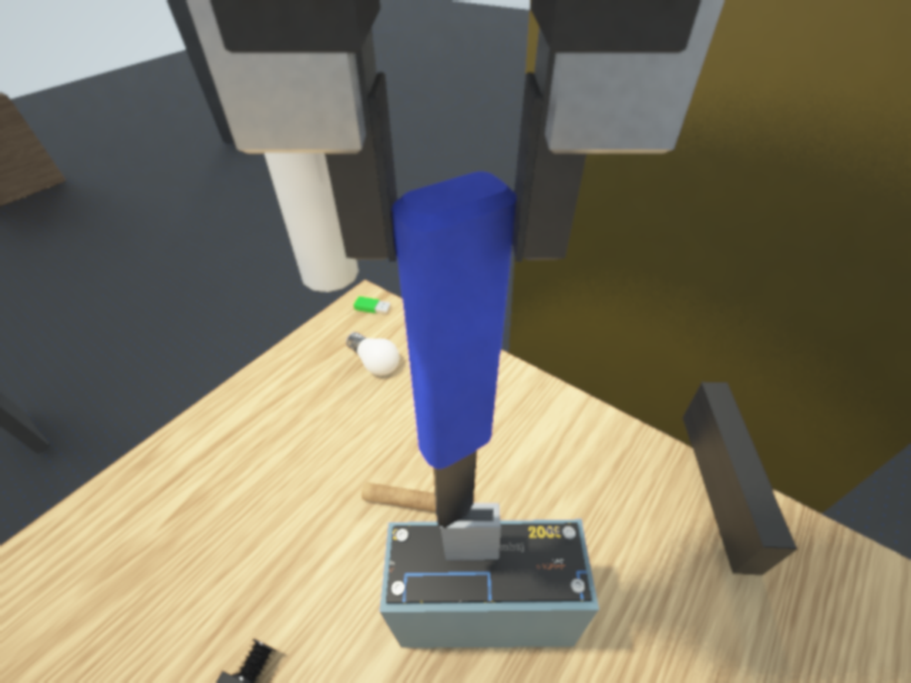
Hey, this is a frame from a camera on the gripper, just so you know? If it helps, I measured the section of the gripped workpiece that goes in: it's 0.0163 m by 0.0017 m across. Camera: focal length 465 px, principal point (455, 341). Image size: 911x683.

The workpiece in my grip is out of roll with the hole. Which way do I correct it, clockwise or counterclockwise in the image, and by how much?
Clockwise, by 31°.
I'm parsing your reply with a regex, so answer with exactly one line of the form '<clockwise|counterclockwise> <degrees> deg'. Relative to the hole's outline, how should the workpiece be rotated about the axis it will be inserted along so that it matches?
clockwise 31 deg
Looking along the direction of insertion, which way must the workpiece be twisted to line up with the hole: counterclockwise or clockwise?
clockwise
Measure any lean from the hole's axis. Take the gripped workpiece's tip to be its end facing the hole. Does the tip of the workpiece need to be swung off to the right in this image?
Yes.
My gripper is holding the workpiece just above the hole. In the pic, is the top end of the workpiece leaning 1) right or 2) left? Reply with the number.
1
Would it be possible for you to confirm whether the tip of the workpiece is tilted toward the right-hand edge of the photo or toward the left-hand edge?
It is tilted toward the left-hand edge.
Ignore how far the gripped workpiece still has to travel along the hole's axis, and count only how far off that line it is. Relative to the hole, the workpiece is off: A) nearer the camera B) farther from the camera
A
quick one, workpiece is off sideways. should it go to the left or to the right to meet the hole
to the right
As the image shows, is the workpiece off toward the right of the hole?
No
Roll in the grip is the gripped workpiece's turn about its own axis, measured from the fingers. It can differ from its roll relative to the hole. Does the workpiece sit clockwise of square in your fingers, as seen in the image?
No
